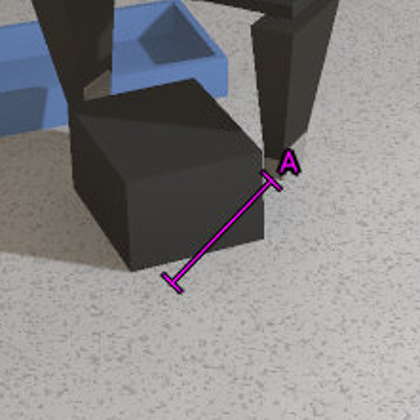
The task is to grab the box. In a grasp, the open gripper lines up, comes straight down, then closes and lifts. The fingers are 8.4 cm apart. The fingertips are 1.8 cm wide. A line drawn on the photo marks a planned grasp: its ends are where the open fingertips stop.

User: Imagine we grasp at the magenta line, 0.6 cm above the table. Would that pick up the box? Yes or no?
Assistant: No
